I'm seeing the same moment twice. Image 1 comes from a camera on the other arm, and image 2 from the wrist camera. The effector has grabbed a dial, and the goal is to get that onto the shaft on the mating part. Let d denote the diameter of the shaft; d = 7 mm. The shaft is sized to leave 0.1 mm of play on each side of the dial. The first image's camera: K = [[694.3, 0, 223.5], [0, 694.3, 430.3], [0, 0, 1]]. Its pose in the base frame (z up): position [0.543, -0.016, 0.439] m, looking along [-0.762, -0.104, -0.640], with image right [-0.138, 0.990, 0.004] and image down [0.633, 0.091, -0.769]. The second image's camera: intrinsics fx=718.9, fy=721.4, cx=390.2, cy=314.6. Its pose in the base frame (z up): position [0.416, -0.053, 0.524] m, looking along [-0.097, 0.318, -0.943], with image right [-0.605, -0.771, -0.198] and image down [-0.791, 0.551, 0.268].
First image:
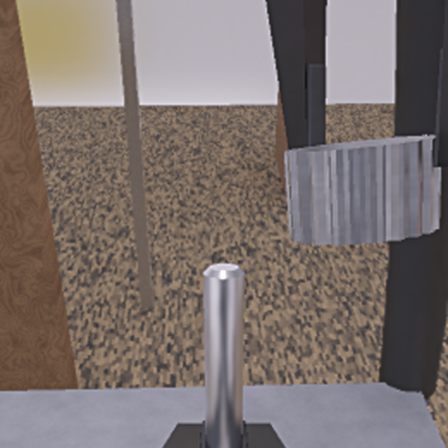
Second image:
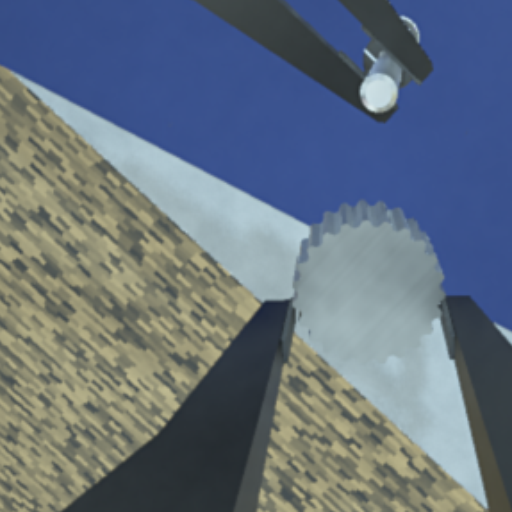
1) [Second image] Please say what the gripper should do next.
Tilt the dial's tail end 6.2° left and 2.2° down in the image, pivoting on its leading end. Move the dial 2.8 mm right and 34.2 mm up in the image. Then guide it straight on.
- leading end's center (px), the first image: (362, 231)
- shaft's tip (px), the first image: (224, 267)
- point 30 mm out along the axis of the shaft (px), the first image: (223, 64)
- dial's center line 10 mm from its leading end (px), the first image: (361, 176)
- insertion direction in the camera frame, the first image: [0.00, 0.89, 0.45]
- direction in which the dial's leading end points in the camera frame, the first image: [0.10, 0.91, 0.40]
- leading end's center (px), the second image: (365, 268)
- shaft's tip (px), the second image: (378, 93)
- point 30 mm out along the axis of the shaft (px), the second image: (368, 121)
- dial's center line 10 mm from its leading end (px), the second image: (368, 284)
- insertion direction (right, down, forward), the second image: [0.04, -0.41, 0.91]
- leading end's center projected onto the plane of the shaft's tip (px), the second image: (366, 265)
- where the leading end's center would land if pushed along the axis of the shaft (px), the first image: (362, 240)
